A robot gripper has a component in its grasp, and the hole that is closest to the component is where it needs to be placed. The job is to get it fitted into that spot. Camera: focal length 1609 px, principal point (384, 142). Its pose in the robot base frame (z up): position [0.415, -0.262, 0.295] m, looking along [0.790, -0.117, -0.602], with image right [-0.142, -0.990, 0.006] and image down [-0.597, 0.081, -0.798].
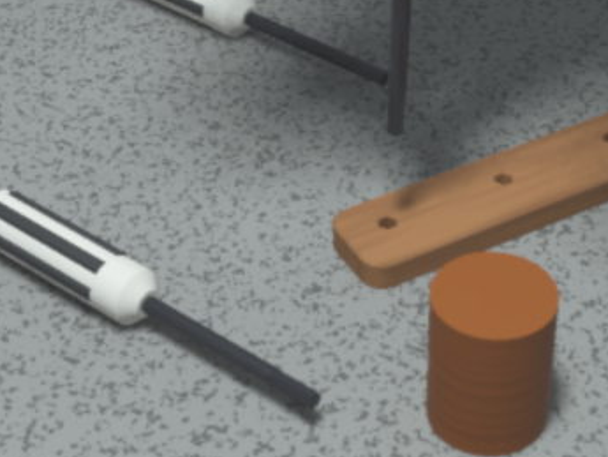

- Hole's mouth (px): (387, 221)
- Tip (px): (395, 131)
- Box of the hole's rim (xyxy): [378, 215, 396, 227]
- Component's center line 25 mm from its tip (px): (400, 27)
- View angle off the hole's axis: 50°
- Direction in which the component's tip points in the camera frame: [-0.03, 0.78, 0.62]
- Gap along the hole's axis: 25.2 mm
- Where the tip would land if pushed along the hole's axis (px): (393, 228)
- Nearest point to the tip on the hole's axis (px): (388, 124)
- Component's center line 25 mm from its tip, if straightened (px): (396, 25)
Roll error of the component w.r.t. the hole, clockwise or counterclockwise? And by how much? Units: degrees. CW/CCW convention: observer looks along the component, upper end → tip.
Unclear from this view: probably between 31° clockwise and 6° counterclockwise. I'd look again from closer, or from another side.
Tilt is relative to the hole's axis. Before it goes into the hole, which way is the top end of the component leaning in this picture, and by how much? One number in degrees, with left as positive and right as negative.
-2°
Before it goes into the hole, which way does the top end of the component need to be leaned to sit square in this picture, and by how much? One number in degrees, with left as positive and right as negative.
2°
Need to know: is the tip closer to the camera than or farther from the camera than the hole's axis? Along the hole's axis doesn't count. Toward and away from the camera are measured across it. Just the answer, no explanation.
Closer
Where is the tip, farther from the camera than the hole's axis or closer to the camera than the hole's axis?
Closer
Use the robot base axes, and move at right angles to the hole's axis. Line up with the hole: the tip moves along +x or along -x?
+x
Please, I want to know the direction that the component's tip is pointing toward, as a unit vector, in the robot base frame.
[0.03, 0.03, -1.00]
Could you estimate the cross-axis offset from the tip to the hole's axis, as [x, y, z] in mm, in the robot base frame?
[2.6, 1.0, 0.0]
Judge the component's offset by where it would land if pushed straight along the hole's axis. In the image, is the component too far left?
No
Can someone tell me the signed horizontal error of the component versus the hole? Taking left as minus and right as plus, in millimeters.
+1.4 mm
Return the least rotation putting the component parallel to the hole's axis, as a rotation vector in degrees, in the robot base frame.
[-1, 2, 0]
